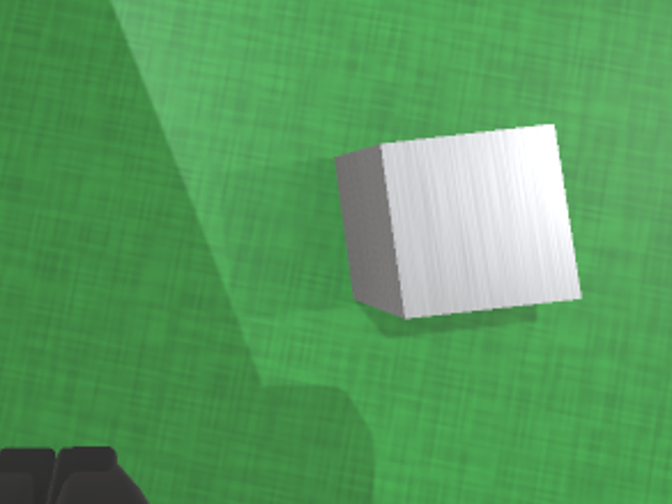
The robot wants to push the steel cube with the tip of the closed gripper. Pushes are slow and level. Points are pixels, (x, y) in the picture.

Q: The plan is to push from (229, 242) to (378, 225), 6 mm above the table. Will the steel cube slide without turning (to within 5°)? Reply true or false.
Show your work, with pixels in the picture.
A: In the picture, it goes mostly right.
The center of mass is at (444, 220). Projected to the push's height, it's at (422, 219).
The push's line passes through the center of mass.
Pushing right, through the center of mass, slides it with almost no turn.
Answer: true
